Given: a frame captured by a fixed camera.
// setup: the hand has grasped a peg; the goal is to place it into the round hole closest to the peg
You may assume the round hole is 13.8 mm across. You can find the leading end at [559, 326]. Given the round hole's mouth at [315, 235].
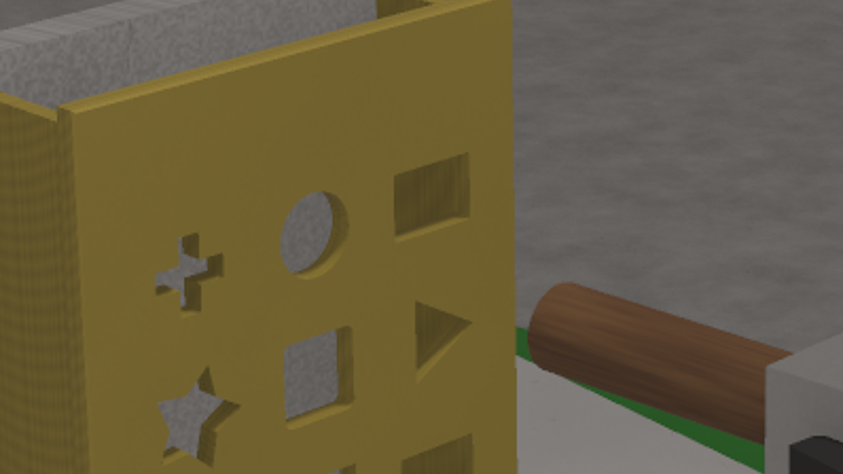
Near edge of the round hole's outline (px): [284, 224]
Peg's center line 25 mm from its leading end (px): [691, 370]
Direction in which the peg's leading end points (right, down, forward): [-0.75, -0.20, 0.63]
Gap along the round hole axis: 52 mm
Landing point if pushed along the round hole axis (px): [319, 240]
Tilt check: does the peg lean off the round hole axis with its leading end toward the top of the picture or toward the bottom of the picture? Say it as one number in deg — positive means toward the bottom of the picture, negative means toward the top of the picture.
1
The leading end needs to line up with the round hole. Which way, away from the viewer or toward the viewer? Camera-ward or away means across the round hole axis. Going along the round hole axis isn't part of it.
Toward
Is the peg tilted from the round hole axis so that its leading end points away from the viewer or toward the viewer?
Toward
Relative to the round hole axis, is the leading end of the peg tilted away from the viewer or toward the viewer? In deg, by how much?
2° toward
